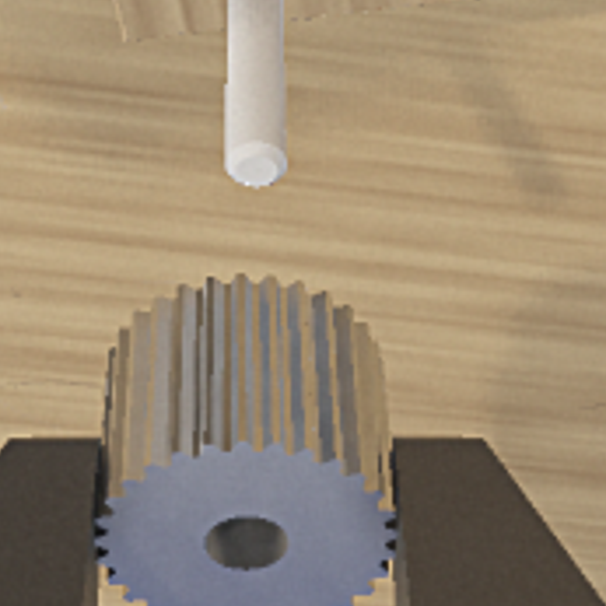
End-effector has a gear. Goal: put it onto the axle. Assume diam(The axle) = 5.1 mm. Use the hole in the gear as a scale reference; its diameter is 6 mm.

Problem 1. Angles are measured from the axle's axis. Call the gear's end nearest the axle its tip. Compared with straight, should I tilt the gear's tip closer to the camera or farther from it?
Closer to the camera.
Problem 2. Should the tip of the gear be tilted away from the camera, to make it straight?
No
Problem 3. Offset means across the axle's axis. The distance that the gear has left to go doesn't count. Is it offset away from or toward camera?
Away
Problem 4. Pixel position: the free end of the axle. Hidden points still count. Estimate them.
(256, 171)
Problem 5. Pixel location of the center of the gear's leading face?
(244, 372)
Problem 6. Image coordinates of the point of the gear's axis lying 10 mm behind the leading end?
(245, 481)
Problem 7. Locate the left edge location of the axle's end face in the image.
(235, 171)
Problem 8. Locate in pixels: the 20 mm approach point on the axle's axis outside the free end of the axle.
(257, 369)
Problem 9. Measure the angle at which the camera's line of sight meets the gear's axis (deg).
49°
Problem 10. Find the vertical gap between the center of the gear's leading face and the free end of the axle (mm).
14.7 mm
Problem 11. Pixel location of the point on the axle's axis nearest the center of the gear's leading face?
(257, 312)
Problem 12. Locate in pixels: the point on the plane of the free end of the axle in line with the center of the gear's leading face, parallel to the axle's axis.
(244, 231)
